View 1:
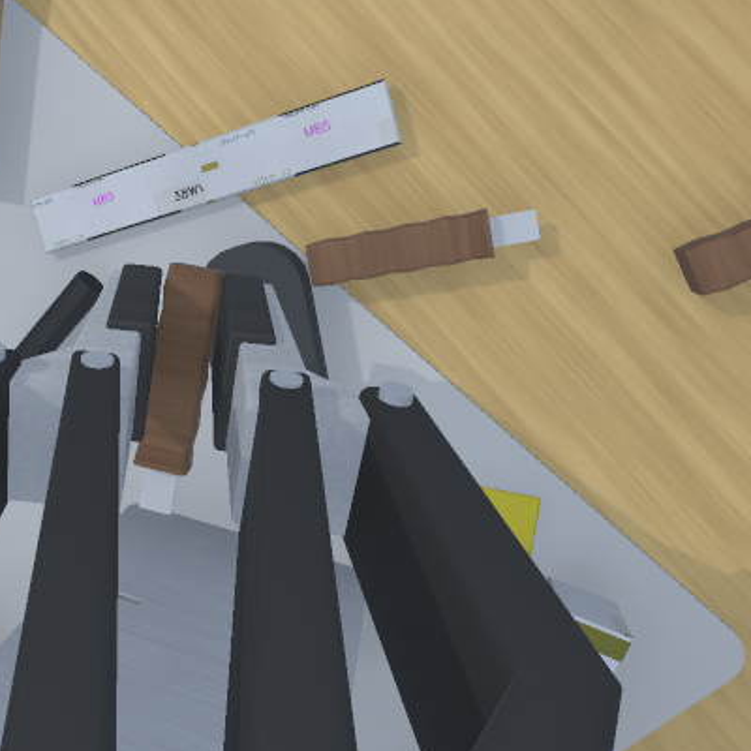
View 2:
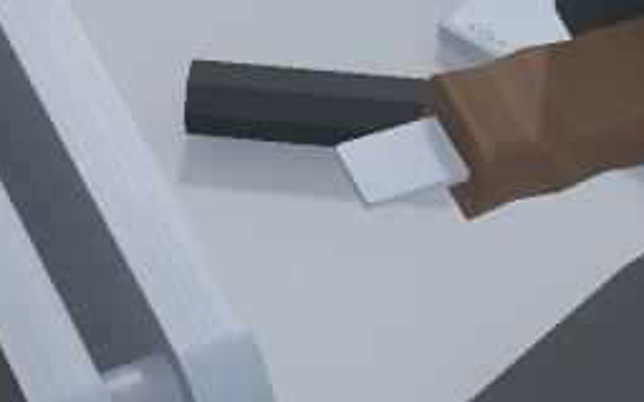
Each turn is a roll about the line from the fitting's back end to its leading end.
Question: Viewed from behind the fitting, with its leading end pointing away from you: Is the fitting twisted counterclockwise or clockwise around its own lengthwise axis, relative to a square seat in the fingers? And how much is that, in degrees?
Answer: Clockwise, 12°
